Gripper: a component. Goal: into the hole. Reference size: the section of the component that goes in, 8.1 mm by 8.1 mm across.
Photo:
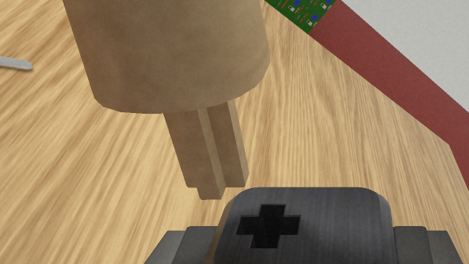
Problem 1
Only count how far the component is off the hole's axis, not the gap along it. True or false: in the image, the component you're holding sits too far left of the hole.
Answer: True
